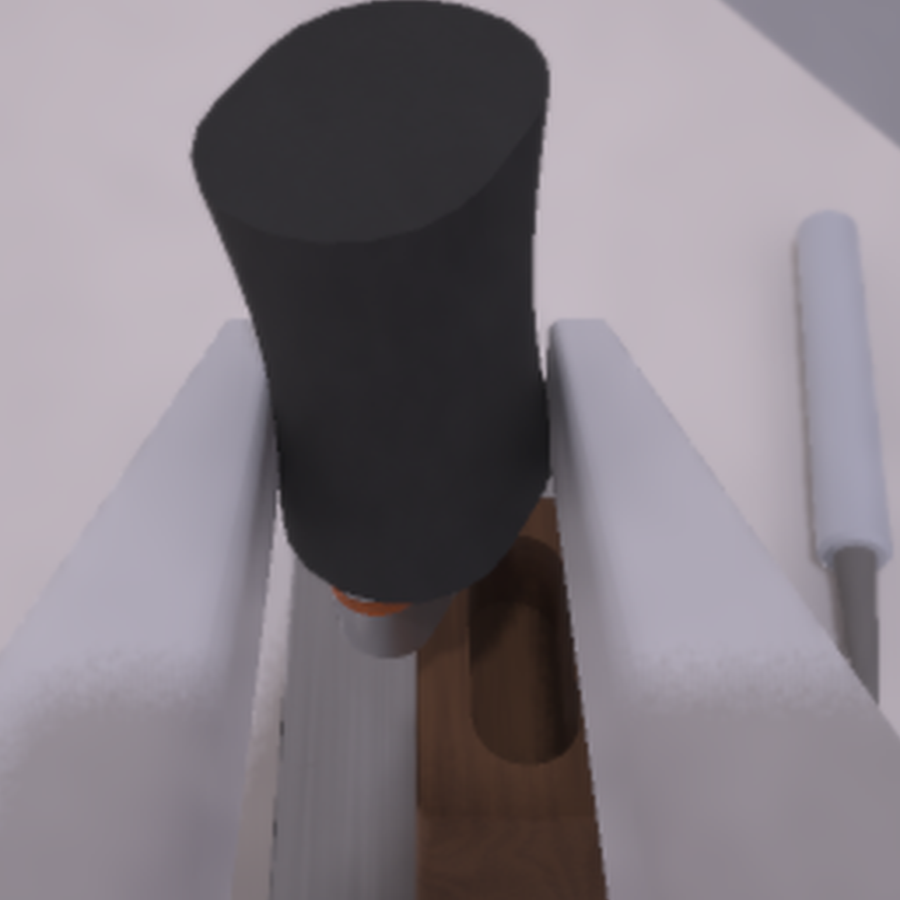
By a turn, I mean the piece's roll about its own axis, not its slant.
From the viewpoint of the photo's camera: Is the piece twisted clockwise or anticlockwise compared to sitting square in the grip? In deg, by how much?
29.4 degrees clockwise
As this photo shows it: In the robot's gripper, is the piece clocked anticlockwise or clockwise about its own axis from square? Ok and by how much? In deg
29.4 degrees clockwise
